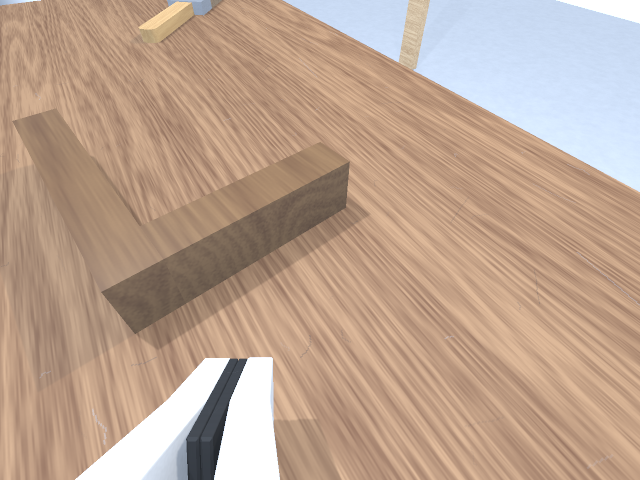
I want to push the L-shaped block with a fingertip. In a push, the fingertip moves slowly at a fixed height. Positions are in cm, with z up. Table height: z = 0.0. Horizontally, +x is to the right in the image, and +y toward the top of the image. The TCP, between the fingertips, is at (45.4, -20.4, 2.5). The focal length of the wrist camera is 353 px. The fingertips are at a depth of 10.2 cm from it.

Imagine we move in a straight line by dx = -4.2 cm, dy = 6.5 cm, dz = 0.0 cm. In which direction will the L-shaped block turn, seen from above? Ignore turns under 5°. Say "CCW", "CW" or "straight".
straight
